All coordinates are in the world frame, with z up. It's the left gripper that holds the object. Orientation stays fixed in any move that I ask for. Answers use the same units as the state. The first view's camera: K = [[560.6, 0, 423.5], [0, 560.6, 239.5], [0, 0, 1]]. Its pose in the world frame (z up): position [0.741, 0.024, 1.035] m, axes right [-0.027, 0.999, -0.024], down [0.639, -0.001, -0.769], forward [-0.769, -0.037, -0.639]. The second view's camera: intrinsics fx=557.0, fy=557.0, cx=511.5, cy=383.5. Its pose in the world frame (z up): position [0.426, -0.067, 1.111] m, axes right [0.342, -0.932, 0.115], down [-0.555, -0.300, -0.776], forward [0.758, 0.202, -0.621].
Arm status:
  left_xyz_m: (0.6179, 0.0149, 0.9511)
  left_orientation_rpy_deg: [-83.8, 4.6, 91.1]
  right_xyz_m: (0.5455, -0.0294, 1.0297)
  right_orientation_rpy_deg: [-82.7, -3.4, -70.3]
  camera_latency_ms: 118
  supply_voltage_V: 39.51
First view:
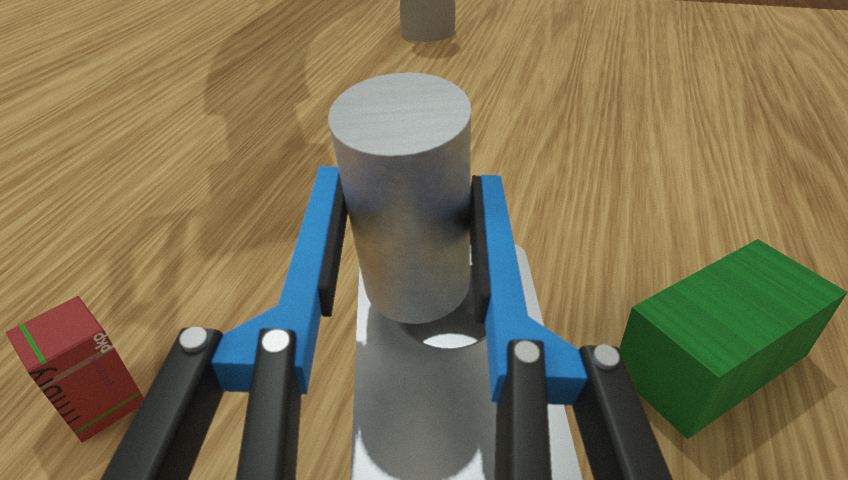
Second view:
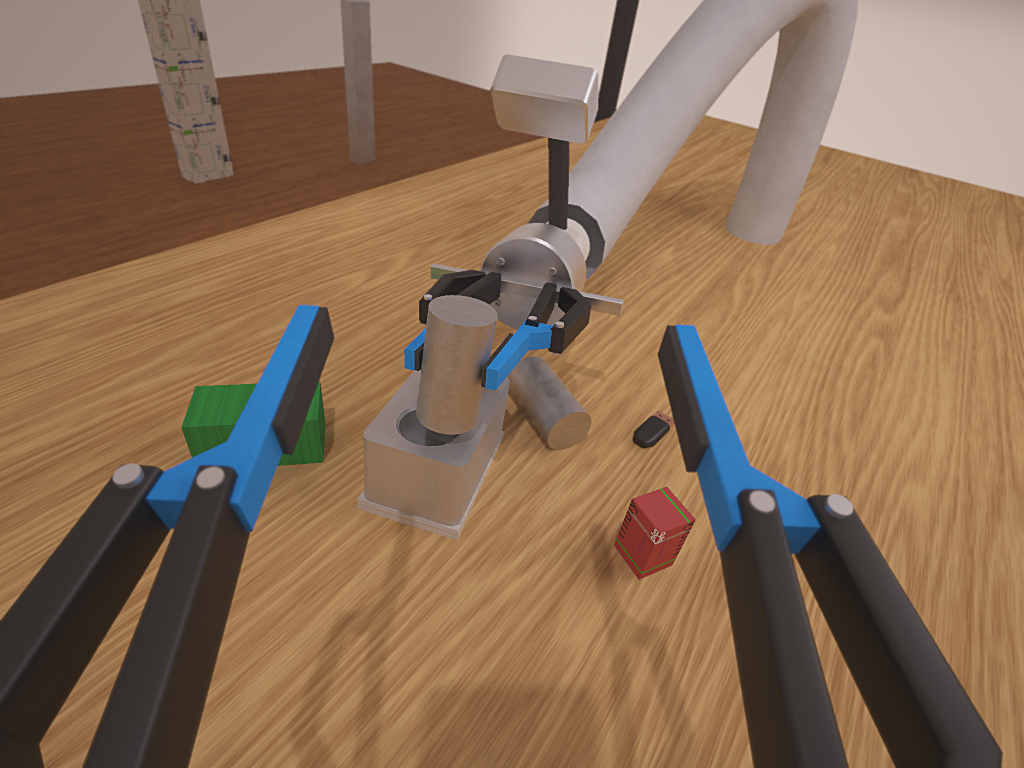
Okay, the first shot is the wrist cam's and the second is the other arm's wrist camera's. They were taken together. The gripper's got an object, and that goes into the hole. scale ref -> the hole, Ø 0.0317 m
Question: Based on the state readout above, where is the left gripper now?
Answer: (0.6179, 0.0149, 0.9511)
